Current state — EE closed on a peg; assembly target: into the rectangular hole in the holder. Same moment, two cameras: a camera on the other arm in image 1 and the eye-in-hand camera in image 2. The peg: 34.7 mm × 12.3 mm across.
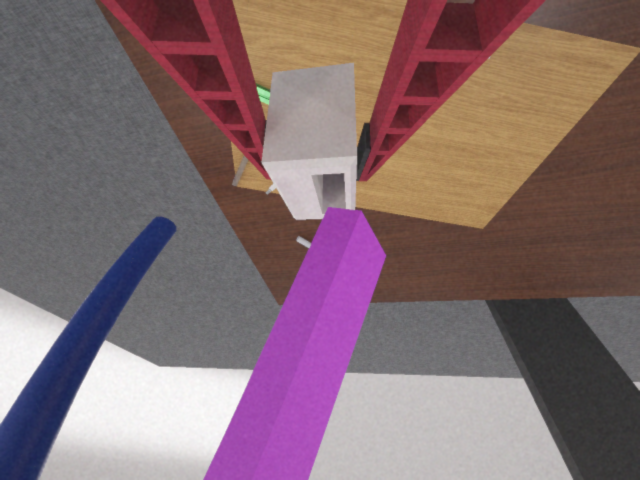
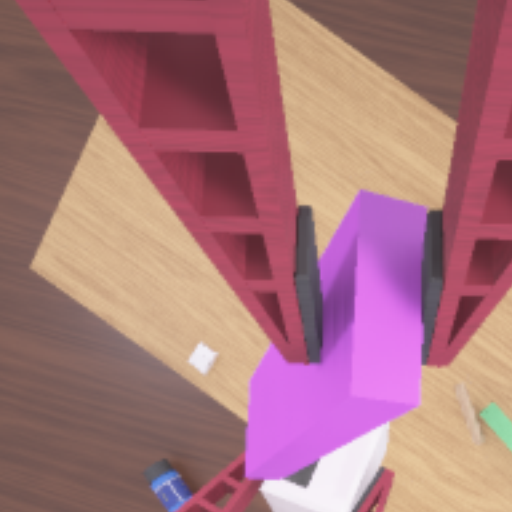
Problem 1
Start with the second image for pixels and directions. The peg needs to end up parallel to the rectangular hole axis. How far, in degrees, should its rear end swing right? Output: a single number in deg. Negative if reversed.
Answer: -15
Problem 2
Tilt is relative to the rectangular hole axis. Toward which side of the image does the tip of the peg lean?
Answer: Left
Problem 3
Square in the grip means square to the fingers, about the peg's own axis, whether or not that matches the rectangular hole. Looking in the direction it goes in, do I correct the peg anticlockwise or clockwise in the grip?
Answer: anticlockwise
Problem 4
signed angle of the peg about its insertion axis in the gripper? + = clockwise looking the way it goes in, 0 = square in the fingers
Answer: +2°
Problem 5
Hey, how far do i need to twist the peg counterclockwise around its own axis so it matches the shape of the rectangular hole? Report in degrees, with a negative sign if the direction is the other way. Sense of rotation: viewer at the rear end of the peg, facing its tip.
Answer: -21
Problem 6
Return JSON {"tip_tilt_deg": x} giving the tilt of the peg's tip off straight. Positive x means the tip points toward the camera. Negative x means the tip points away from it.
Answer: {"tip_tilt_deg": -16}
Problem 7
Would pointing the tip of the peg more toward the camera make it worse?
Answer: No
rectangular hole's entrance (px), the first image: (331, 196)
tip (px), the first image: (360, 234)
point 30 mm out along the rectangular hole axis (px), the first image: (330, 262)
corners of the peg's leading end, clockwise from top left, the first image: (328, 206), (361, 210), (386, 255), (359, 249)
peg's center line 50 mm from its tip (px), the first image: (306, 370)
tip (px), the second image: (264, 430)
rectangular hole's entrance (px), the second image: (309, 443)
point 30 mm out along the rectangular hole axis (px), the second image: (302, 412)
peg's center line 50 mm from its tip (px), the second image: (295, 397)
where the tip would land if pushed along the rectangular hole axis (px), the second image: (273, 451)
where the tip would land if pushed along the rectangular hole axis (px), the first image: (358, 185)
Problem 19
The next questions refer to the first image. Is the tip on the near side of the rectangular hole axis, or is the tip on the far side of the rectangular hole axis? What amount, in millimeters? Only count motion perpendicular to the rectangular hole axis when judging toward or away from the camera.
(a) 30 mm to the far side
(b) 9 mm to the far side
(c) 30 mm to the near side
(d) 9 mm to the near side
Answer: d
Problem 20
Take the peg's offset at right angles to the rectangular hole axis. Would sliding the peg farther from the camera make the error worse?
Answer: No
